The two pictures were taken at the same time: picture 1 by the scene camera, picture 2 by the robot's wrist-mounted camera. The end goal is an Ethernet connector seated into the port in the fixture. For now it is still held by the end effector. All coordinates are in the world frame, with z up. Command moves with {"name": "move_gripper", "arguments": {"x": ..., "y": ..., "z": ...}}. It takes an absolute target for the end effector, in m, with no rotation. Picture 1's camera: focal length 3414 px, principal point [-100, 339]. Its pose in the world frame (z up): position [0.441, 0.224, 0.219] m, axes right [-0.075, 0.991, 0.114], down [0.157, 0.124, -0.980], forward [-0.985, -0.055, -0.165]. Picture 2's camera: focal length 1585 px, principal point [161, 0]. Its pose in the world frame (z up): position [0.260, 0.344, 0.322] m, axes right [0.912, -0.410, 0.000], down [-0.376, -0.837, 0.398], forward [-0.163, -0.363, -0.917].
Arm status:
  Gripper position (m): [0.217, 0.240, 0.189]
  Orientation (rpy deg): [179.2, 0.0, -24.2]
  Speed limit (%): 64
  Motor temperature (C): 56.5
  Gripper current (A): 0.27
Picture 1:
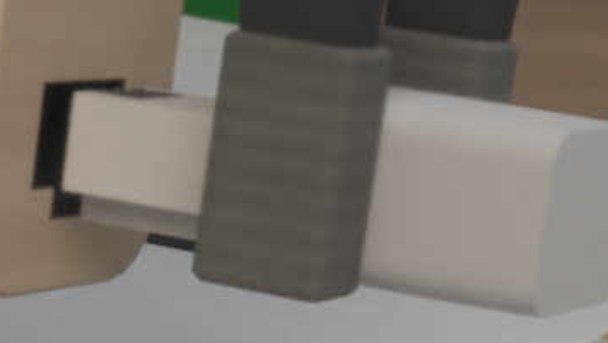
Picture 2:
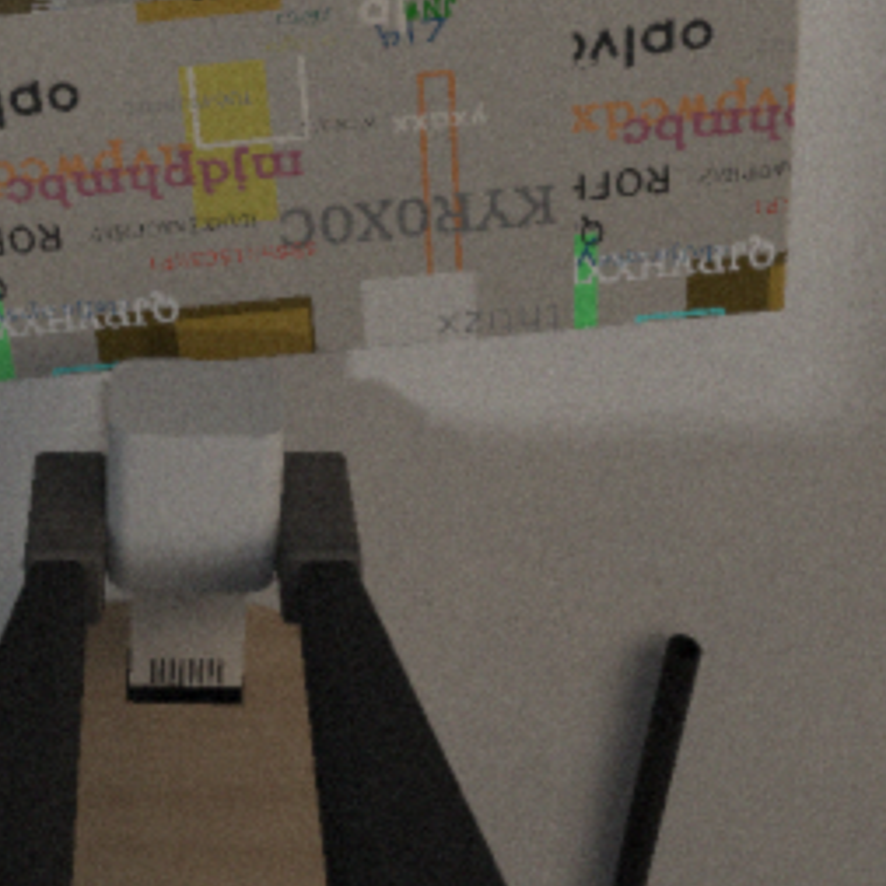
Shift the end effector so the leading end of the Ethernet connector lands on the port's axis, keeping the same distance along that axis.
{"name": "move_gripper", "arguments": {"x": 0.217, "y": 0.240, "z": 0.189}}

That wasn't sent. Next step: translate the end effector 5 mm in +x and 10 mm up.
{"name": "move_gripper", "arguments": {"x": 0.222, "y": 0.240, "z": 0.199}}

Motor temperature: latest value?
56.5 C
